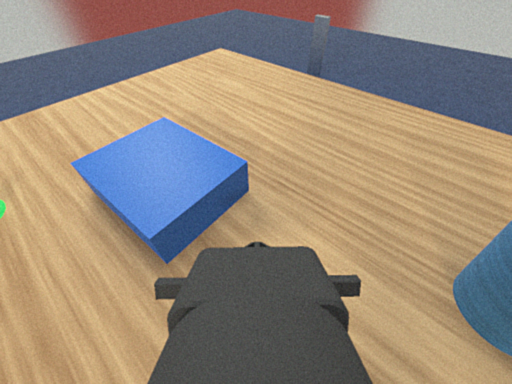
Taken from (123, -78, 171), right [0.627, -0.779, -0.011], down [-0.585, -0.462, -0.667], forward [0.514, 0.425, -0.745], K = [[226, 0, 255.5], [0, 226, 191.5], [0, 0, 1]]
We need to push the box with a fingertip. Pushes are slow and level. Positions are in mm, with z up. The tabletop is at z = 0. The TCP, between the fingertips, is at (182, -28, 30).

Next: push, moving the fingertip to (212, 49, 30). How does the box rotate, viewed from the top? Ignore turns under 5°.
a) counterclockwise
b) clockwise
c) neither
a
